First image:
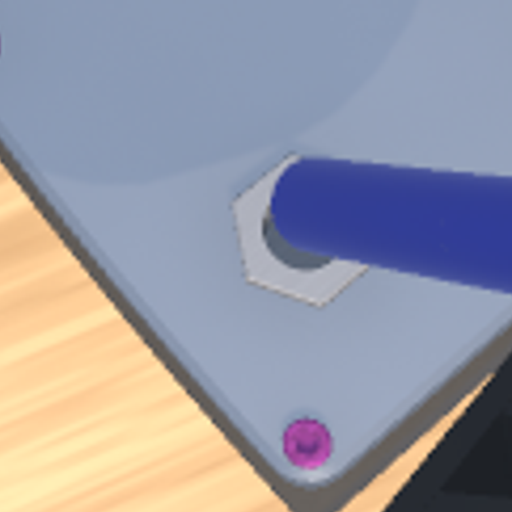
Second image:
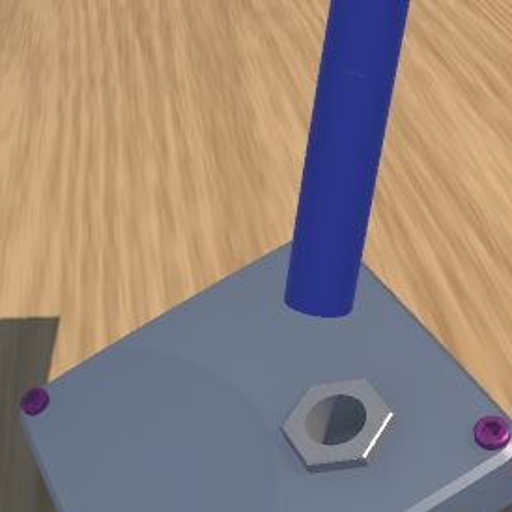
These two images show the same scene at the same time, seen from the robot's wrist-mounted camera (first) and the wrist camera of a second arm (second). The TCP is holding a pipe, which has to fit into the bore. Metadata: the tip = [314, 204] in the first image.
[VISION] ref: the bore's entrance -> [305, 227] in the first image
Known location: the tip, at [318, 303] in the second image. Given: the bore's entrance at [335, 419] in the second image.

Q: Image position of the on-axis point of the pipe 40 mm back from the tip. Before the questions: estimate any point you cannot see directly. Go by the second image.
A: [358, 64]
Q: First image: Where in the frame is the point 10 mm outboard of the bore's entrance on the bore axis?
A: [304, 211]
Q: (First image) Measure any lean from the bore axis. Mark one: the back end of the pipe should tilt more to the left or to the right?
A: left
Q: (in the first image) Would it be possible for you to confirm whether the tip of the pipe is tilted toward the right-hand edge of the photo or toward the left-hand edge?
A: It is tilted toward the left-hand edge.
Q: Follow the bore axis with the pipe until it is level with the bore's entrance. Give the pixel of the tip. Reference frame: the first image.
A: [315, 256]
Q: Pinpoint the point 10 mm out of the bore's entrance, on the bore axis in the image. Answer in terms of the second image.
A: [323, 386]
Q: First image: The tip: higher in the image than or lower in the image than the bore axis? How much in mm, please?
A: Lower, 3.9 mm
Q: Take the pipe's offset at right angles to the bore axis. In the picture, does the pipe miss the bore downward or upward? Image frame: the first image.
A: It misses downward in the picture.
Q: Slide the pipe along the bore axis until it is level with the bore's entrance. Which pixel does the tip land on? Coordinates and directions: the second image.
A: [357, 414]
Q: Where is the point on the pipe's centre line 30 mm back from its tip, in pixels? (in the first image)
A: [444, 225]
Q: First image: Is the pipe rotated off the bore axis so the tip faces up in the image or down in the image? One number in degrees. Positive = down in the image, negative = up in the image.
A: -13
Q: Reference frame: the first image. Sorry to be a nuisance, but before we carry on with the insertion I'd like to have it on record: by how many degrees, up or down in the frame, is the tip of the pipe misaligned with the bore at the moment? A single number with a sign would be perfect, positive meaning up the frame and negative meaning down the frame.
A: +13°
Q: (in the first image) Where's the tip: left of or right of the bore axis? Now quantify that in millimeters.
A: Right, 1.7 mm
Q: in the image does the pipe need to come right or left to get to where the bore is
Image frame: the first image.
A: left
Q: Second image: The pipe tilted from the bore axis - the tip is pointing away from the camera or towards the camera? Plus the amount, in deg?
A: Towards, 18 degrees
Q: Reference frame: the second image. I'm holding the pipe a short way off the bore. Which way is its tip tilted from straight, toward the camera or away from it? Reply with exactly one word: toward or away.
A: toward
